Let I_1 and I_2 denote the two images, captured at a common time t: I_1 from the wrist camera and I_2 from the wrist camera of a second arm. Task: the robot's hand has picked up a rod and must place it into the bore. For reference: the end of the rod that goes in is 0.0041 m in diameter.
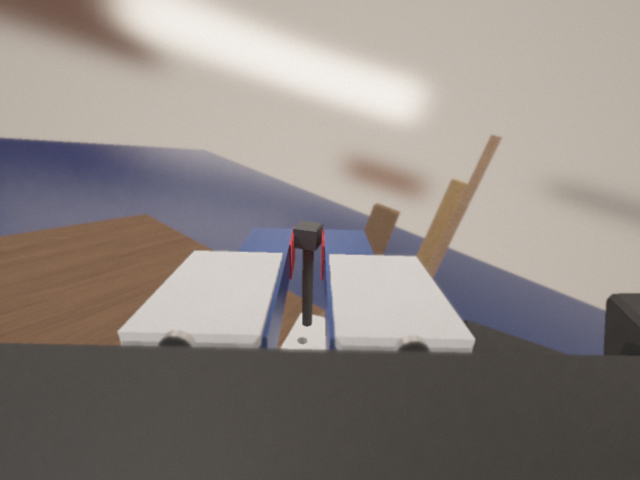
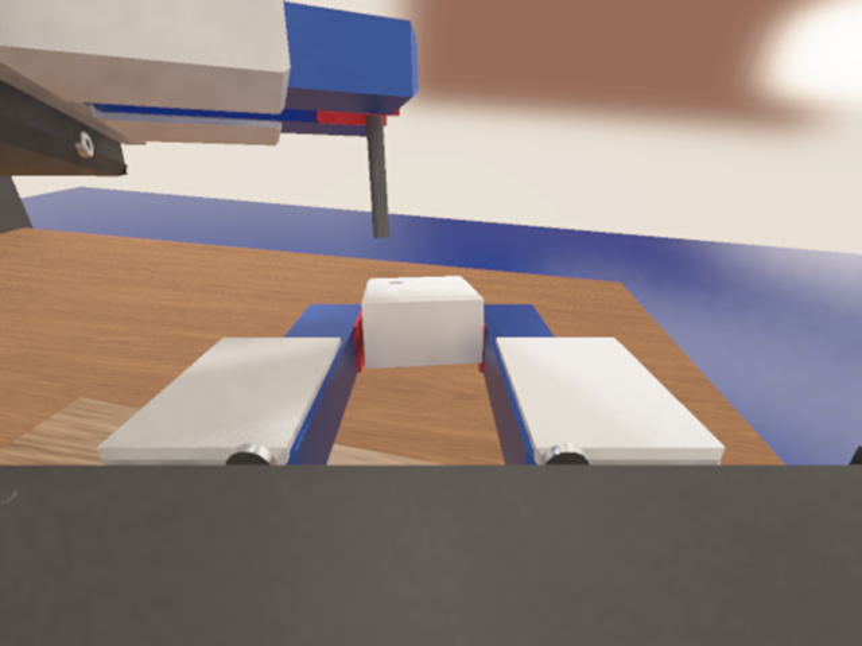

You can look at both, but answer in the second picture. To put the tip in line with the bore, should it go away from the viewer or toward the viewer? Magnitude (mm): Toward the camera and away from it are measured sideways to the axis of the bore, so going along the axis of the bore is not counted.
2.5 mm away
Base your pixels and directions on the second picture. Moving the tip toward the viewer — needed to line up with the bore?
No
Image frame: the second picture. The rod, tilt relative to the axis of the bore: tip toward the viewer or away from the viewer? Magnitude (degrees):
1° toward
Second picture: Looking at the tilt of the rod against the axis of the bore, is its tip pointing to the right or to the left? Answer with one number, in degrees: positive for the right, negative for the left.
1
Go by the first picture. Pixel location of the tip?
(307, 323)
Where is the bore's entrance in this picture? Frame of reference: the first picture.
(302, 340)
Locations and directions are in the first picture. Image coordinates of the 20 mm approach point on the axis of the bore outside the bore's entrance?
(304, 299)
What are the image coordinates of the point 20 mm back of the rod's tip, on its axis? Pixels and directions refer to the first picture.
(307, 278)
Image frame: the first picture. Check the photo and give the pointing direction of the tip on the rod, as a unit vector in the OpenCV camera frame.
[-0.03, 0.93, 0.38]
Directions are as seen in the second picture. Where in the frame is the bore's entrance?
(395, 282)
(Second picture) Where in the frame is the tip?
(381, 238)
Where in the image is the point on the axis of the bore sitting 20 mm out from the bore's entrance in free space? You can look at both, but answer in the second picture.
(392, 201)
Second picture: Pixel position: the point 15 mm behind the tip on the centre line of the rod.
(377, 172)
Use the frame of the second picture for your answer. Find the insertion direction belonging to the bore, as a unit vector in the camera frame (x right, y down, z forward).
[0.01, 0.96, 0.28]
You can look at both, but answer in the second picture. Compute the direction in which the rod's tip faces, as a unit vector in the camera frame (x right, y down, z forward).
[0.03, 0.96, 0.26]
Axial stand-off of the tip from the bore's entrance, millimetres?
11.5 mm
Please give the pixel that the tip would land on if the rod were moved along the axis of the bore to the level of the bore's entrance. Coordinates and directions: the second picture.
(383, 284)
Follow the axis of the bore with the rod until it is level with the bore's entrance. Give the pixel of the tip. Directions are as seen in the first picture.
(305, 346)
